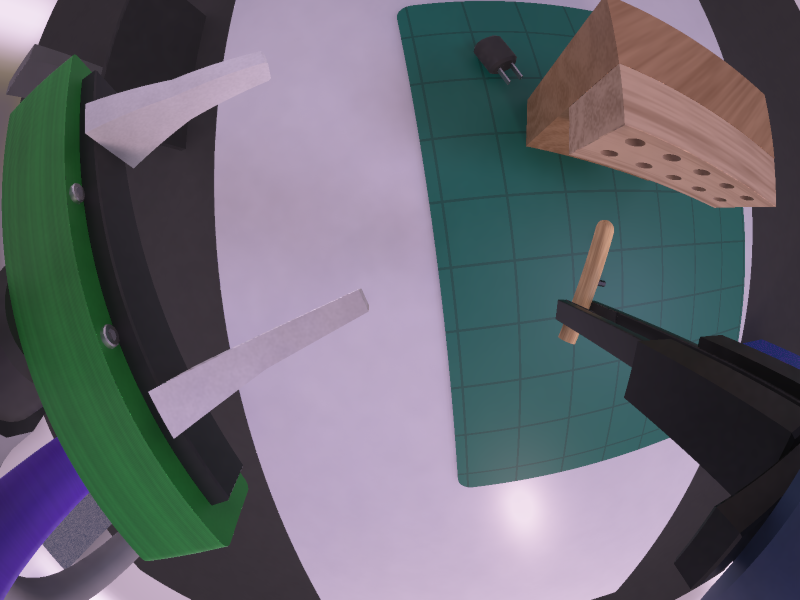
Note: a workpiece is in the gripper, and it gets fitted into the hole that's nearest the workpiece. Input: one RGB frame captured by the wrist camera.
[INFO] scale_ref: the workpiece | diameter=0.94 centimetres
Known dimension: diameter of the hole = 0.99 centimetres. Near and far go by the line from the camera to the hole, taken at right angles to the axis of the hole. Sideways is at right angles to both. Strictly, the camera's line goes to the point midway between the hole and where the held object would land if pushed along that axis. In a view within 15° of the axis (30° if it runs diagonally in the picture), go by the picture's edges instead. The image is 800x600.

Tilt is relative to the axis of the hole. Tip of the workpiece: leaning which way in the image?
Right
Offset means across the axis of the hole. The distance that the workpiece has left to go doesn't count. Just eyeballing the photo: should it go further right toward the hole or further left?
It should go further left.
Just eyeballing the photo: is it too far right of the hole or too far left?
It's too far right.
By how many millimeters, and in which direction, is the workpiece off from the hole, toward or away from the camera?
3 mm toward the camera
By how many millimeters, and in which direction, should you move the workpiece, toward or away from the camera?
3 mm away from the camera
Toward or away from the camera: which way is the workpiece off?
Toward the camera
